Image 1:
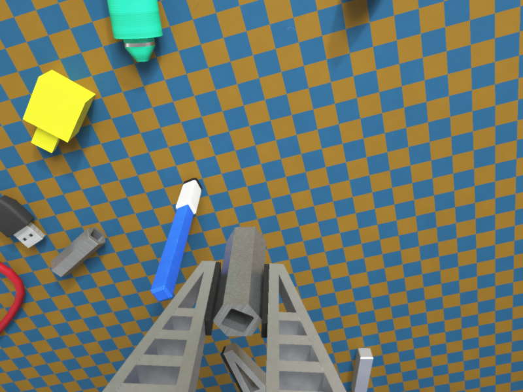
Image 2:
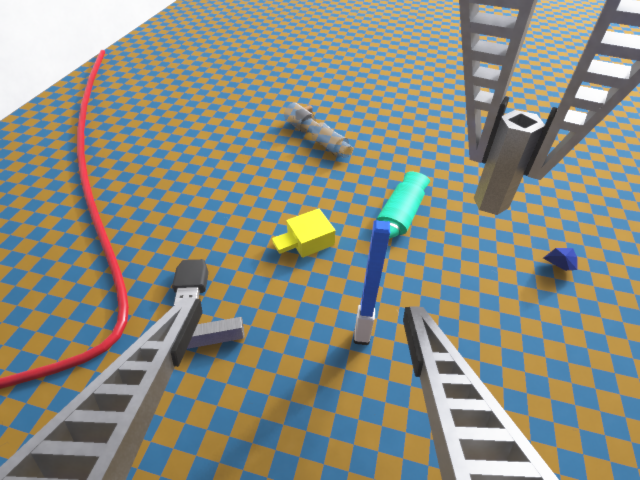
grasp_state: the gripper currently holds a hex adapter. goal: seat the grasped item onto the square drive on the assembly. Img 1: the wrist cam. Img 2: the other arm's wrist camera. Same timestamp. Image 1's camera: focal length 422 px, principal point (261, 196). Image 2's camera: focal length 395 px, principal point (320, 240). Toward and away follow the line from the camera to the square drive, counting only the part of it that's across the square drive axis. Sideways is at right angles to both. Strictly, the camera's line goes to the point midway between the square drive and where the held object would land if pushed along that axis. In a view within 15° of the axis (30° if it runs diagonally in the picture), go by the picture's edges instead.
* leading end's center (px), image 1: (246, 240)
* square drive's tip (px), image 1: (160, 295)
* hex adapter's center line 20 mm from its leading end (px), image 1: (241, 280)
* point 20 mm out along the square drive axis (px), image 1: (148, 336)
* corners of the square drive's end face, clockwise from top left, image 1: (151, 292), (163, 288), (170, 298), (158, 302)
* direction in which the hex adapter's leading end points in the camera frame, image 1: [0.03, -0.50, 0.87]
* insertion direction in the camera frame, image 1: [-0.01, -0.48, 0.88]
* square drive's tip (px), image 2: (382, 225)
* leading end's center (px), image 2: (490, 203)
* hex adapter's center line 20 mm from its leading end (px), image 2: (507, 161)
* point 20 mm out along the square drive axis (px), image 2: (389, 184)
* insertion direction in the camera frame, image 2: [-0.01, 0.66, 0.75]
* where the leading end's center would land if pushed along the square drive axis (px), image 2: (487, 211)
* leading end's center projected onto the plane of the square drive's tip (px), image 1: (246, 233)
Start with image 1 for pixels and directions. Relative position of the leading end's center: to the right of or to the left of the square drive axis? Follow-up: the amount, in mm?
26 mm right
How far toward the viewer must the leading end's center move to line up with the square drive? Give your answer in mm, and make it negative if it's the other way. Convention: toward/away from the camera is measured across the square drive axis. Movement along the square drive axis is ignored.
-34
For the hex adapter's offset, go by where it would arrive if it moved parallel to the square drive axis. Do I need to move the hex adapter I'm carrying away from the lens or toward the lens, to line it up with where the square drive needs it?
I need to move it away from the lens.
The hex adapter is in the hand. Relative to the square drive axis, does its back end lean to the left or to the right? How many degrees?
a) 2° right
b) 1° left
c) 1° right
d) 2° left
d
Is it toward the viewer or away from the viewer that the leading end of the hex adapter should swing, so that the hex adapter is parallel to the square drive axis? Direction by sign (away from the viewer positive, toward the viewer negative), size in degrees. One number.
1
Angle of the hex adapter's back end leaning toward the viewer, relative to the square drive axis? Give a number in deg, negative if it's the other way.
-1
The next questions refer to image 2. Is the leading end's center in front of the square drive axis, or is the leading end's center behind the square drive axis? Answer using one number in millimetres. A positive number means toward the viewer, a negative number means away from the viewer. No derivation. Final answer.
-24
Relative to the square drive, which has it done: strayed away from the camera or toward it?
away
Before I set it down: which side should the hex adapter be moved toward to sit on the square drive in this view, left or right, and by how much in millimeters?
Left, 36 millimeters
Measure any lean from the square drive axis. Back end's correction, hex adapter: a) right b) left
a
